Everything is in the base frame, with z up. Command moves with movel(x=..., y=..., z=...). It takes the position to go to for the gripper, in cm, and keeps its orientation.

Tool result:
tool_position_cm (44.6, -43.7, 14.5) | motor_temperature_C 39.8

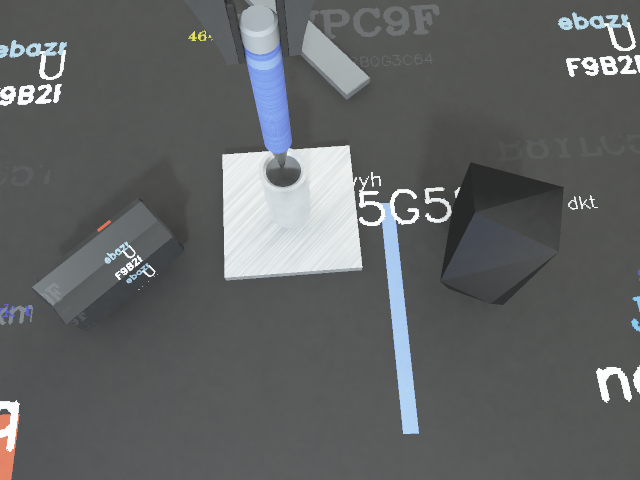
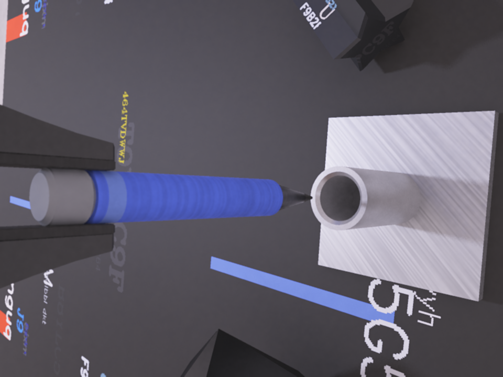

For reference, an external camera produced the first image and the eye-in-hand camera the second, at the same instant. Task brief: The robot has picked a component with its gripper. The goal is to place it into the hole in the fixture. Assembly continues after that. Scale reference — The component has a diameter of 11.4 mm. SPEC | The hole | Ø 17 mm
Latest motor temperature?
39.8 C
